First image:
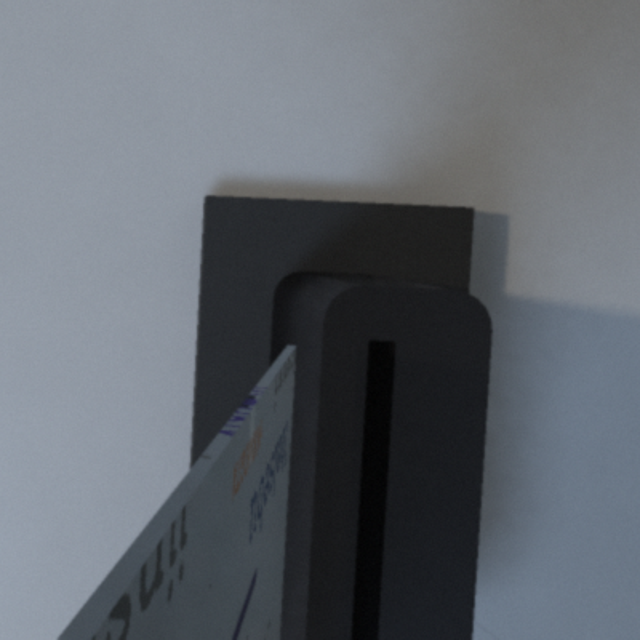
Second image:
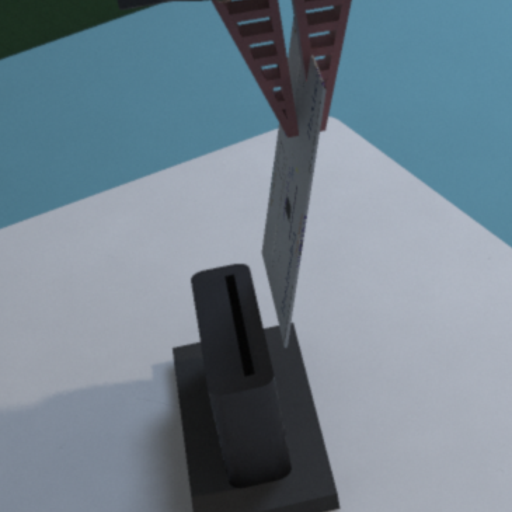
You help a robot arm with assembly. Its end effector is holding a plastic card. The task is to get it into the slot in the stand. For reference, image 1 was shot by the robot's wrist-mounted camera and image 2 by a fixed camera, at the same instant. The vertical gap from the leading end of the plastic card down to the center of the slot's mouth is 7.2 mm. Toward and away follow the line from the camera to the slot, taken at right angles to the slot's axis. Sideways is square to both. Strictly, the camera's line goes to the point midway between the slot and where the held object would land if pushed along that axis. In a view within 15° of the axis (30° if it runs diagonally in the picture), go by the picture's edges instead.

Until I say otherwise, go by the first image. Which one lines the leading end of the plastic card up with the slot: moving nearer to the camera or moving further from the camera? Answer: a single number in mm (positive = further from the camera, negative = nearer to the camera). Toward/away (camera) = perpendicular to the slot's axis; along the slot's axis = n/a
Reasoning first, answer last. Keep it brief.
The first image: tip at (279, 580), slot at (368, 570)
The second image: tip at (273, 298), slot at (239, 322)
Let g be the gap along the axis, d the offset away from the first image's camera, and s the offset to the right in the first image
s ≈ -9.8 mm
In the first image it looks -3.9 mm out along the axis: 0.45 g + 0.89 d + 0.09 s = -3.9
In the second image it looks 5.3 mm out along the axis: 0.82 g + 0.49 d - 0.3 s = 5.3
Solving: g = 7.0 mm, d = -6.9 mm
Final answer: 6.9
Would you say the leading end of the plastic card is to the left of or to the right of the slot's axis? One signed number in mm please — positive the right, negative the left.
-9.8
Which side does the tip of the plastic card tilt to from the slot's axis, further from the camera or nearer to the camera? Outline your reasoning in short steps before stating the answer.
Tip at (279, 580)
10 mm back along its center line: (269, 618)
If it were straight, that would be at (295, 622)
The difference has a component of 13.7 px nearer to the camera
At about 9.82 px/mm, that's 13.7 / 9.82 = 1.4 mm
Its rear end leans asin(1.4 / 10) = 8° that way, so its tip points further from the camera
Final answer: Further
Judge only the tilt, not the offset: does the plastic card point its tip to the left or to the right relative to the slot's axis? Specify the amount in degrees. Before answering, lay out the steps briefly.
Tip at (279, 580)
10 mm back along its center line: (269, 618)
If it were straight, that would be at (295, 622)
The difference has a component of 22.0 px to the left
At about 9.77 px/mm, that's 22.0 / 9.77 = 2.3 mm
Its rear end leans asin(2.3 / 10) = 13° that way, so its tip points to the right
Final answer: 13 degrees right
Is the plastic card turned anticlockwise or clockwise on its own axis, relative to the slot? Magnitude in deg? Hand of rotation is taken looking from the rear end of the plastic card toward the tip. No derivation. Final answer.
0 degrees
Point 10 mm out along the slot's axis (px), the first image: (394, 608)
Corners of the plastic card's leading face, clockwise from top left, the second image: (262, 255), (264, 255), (286, 345), (283, 345)
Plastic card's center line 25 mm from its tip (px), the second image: (283, 230)
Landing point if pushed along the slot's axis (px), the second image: (277, 316)
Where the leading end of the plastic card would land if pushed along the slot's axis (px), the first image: (269, 555)
